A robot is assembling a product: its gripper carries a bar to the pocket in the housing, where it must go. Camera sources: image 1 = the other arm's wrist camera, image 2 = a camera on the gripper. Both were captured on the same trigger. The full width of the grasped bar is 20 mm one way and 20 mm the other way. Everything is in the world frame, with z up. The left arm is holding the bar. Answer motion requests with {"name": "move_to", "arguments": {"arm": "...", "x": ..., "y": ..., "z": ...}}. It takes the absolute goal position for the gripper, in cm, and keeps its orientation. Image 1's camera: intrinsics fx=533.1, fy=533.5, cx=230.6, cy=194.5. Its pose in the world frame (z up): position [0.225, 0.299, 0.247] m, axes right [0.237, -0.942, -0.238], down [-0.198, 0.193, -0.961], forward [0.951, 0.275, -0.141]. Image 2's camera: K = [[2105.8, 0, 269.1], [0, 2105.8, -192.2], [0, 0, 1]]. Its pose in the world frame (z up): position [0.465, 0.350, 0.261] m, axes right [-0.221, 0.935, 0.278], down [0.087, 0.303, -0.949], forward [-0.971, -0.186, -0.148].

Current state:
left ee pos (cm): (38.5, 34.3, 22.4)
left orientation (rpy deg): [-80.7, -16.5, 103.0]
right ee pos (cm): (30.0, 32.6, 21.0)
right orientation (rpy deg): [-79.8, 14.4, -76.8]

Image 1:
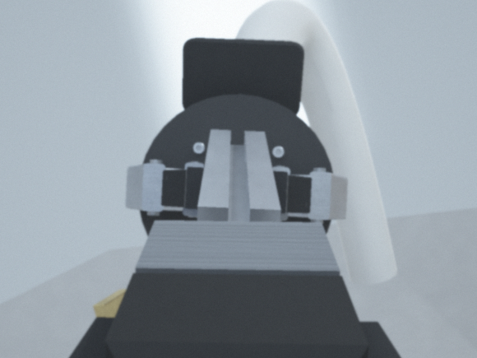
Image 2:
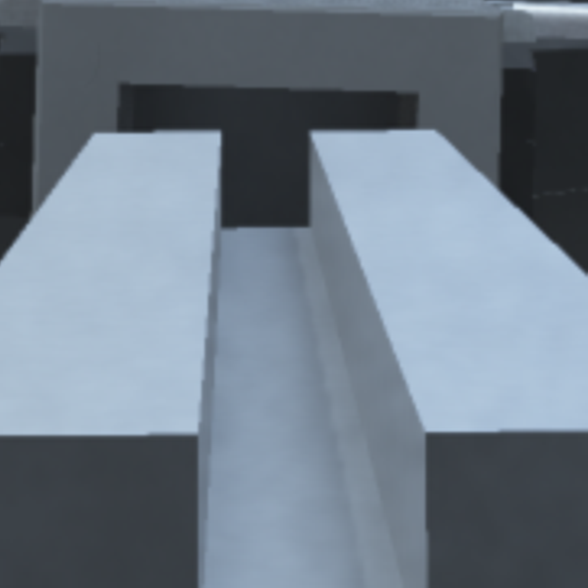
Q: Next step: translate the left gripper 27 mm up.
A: {"name": "move_to", "arguments": {"arm": "left", "x": 38.5, "y": 34.3, "z": 25.1}}
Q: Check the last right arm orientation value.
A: [-79.8, 14.4, -76.8]
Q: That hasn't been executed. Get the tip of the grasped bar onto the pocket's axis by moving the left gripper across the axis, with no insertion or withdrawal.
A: {"name": "move_to", "arguments": {"arm": "left", "x": 38.5, "y": 34.3, "z": 22.4}}
